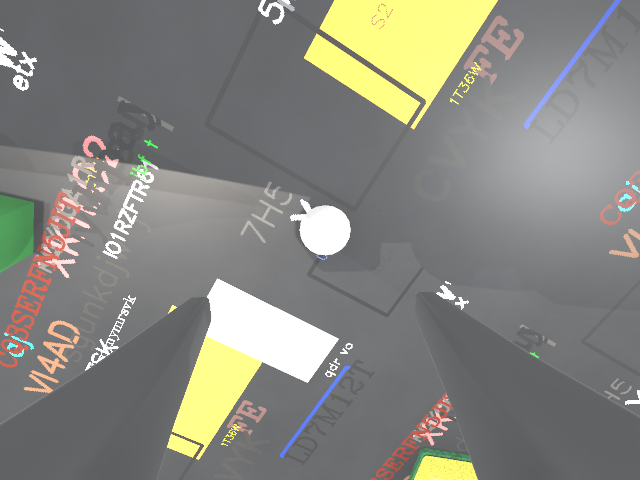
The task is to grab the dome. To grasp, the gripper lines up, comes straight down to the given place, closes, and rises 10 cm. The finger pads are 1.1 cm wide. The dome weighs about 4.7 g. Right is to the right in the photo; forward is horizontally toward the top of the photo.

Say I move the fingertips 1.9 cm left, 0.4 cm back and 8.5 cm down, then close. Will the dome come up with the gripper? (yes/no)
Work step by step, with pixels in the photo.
Open fingertips: [211, 239] and [345, 236]
Their height above the table: 1.3 cm
Way in: clear.
The fingers overlap it by 0.3 cm from their tips.
They meet a corner or a slope.
That's too steep for friction to hold.
Answer: no
